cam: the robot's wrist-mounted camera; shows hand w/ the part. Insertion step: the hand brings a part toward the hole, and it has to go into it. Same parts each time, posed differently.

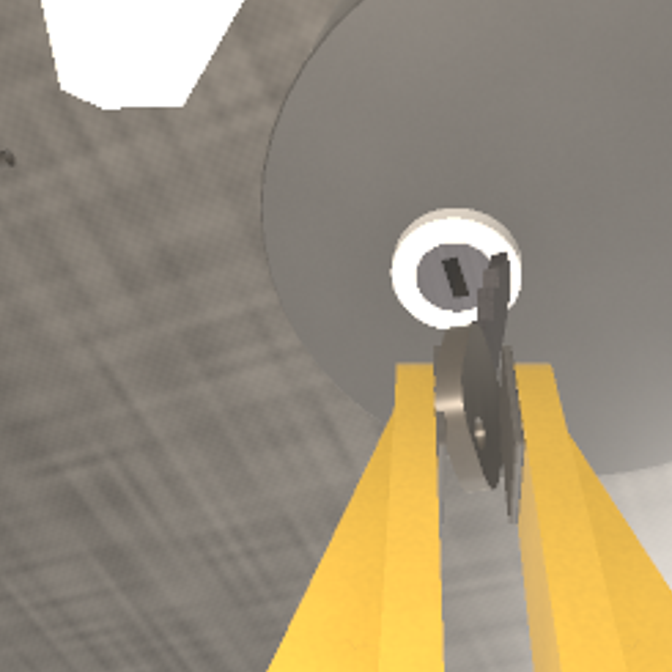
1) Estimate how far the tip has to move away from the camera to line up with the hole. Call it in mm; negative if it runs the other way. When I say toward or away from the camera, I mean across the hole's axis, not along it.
6
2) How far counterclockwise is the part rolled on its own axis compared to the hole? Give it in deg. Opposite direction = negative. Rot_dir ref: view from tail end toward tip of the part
-0.8
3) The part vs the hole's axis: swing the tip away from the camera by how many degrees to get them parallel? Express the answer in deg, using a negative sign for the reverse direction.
1.2
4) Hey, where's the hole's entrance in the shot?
(455, 277)

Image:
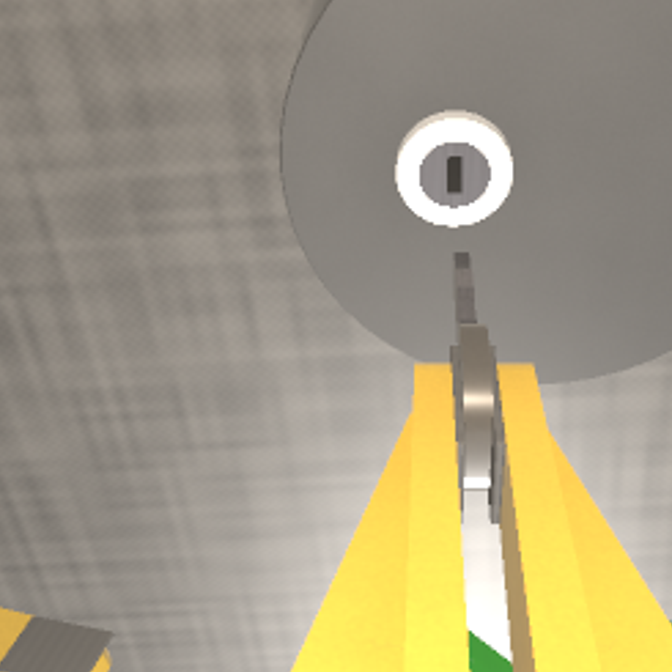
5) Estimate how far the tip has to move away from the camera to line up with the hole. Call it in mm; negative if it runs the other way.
0
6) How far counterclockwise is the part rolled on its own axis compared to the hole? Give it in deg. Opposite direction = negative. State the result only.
0.0
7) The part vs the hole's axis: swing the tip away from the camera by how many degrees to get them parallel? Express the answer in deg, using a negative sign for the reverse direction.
0.0
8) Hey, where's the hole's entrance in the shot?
(454, 175)

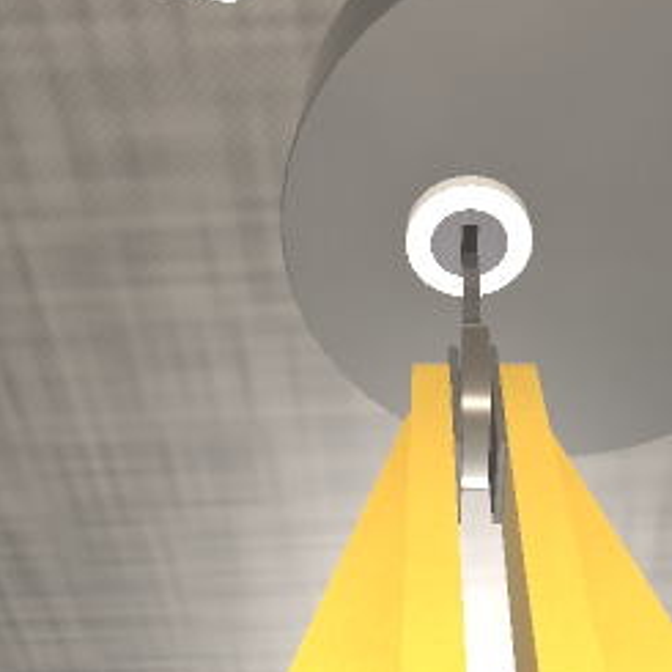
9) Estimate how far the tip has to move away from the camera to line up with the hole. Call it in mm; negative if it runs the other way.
4
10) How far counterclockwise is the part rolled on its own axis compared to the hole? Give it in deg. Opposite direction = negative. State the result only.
1.1
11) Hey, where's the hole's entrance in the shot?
(469, 244)

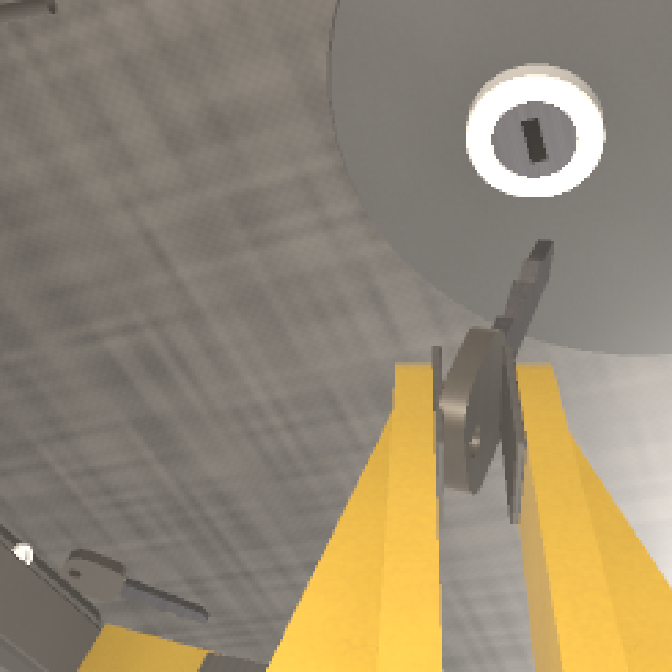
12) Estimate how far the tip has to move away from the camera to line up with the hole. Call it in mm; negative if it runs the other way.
-12
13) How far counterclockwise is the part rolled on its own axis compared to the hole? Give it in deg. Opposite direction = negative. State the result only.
-10.7
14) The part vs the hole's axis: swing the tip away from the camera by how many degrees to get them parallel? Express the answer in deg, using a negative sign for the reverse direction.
0.3
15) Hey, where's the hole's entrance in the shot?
(534, 140)

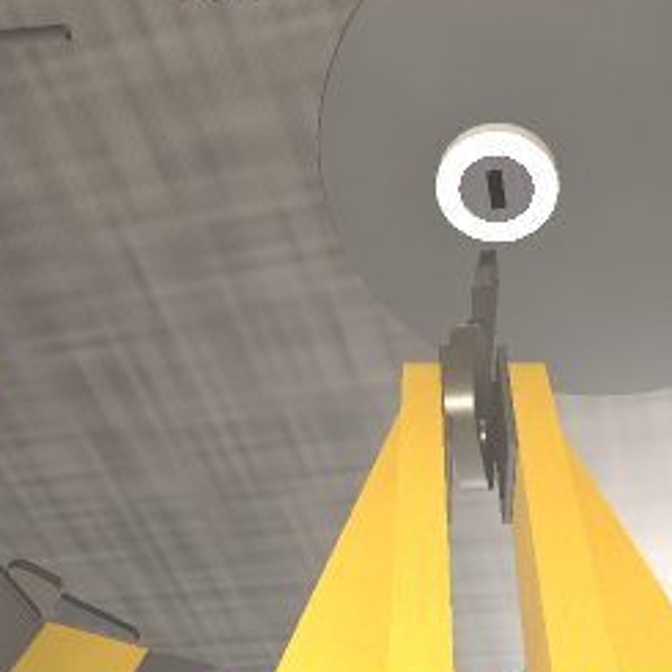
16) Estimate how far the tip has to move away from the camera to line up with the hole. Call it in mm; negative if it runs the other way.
0
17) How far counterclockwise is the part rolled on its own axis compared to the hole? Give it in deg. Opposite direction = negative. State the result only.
0.0
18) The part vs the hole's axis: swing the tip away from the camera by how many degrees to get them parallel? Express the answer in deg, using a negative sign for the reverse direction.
0.2
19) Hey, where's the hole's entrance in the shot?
(496, 189)

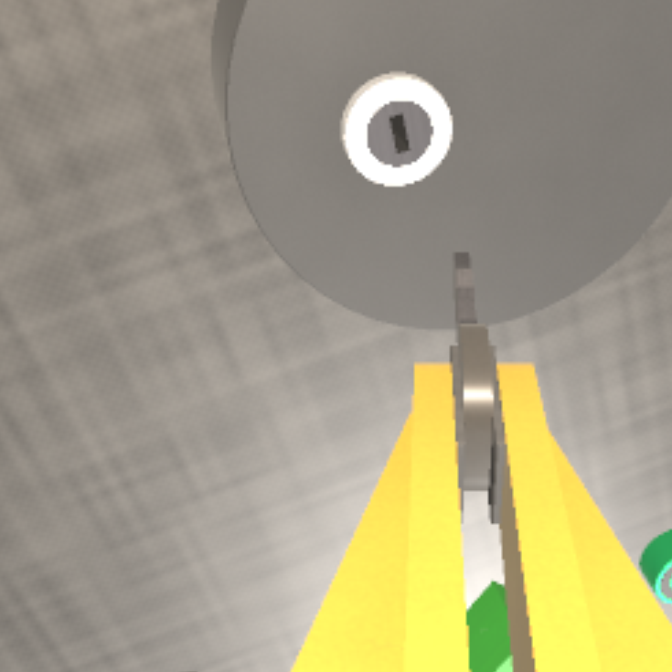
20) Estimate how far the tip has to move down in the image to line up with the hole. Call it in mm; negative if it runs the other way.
-6
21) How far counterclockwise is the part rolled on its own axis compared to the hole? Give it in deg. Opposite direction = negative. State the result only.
-10.3
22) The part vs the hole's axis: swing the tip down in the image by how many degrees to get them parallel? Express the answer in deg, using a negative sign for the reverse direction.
4.9
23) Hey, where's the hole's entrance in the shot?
(399, 133)

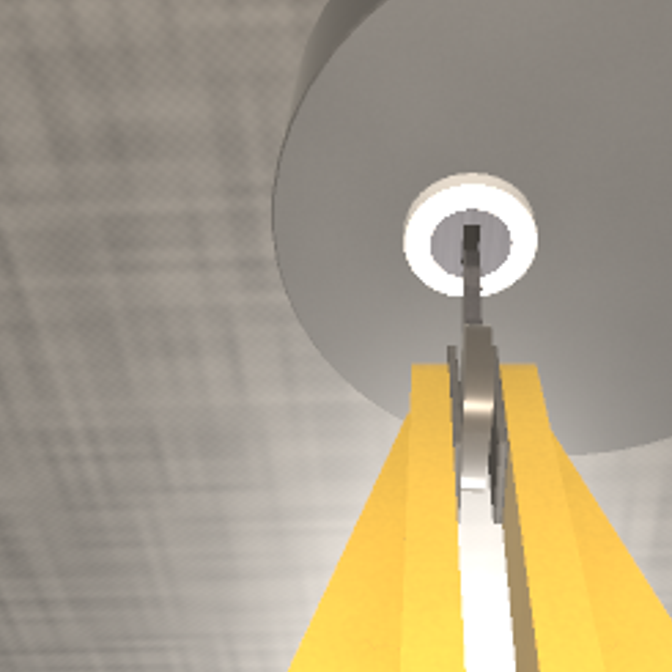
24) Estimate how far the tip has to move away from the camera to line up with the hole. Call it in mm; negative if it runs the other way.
0
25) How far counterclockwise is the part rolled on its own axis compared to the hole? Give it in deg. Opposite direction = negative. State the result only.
-0.4
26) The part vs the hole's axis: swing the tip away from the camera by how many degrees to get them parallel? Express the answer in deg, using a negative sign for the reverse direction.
-2.8
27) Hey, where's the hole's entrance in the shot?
(470, 244)

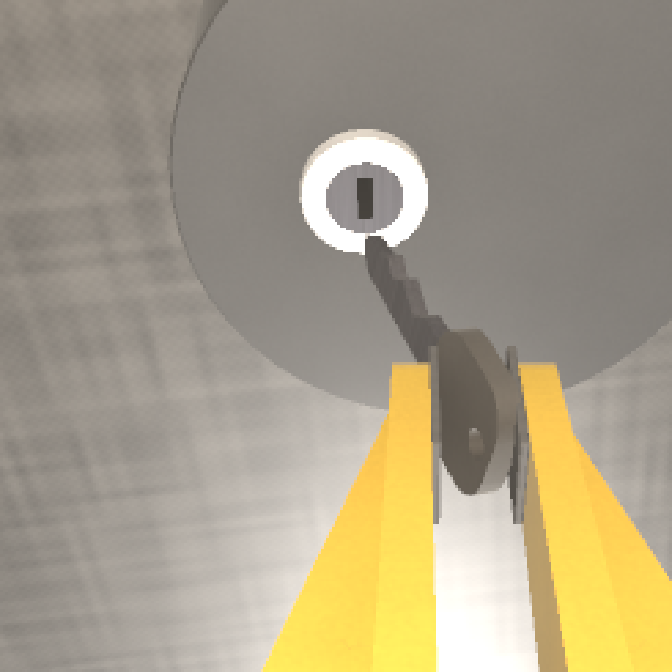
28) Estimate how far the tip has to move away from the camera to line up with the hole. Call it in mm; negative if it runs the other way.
1
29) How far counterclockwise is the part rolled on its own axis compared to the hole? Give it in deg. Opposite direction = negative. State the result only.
-9.9
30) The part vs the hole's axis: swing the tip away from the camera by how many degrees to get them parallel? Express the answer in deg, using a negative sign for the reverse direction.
10.6
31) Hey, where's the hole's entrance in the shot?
(365, 198)
